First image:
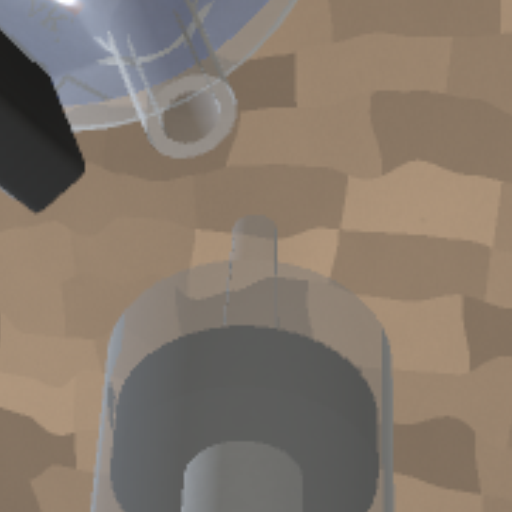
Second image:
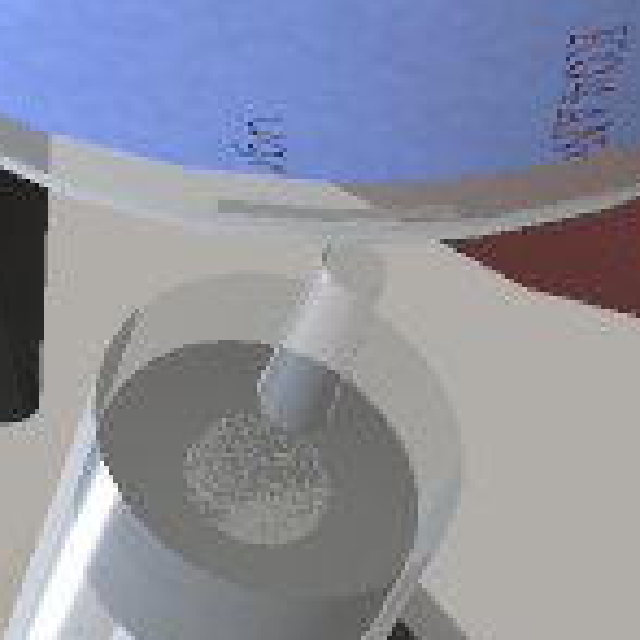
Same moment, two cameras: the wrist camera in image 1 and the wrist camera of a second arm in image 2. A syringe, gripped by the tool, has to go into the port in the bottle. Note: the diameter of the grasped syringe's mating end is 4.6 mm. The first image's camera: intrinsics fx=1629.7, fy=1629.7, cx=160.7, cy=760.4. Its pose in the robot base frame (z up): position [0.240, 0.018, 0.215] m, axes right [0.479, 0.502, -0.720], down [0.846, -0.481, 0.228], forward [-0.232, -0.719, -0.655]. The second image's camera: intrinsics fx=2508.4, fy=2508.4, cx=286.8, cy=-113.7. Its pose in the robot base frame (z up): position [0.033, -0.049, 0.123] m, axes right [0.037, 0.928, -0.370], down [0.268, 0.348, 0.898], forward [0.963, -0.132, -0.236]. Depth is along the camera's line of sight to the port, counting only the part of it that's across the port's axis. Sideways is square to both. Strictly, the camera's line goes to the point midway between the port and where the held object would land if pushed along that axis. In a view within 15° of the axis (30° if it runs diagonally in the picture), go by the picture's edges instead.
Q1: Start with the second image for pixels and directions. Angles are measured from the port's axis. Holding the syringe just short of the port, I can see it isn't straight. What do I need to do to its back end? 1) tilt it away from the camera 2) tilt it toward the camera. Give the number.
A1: 1
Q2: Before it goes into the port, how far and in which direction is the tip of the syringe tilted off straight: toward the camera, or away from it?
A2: 11° away from the camera
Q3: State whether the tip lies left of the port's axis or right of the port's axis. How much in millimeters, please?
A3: 1.2 mm right
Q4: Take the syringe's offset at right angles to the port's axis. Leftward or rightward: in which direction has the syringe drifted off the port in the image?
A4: Rightward
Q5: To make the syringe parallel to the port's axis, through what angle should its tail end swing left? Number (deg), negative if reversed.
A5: -15
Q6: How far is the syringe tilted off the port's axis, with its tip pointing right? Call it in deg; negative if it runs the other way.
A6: 15
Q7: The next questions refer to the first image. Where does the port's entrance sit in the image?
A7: (191, 117)
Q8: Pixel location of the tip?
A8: (255, 231)
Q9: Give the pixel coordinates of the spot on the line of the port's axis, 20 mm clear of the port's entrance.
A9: (254, 263)
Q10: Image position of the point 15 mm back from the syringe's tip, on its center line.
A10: (249, 360)
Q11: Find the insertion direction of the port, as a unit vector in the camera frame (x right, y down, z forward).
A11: [-0.26, -0.82, 0.51]
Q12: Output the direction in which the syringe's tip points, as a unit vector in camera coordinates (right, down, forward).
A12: [0.06, -0.86, 0.51]
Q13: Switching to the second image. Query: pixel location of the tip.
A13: (354, 265)
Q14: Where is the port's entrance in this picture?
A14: (336, 105)
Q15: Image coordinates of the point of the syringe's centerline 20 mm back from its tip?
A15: (264, 464)
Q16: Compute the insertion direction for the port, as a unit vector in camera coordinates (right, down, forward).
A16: [0.00, -0.59, -0.81]
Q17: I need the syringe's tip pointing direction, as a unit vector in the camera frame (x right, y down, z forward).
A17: [0.26, -0.71, -0.66]
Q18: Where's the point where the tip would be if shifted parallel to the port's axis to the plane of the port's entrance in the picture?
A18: (360, 105)
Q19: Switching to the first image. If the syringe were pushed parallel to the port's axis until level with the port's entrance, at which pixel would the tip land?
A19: (201, 108)
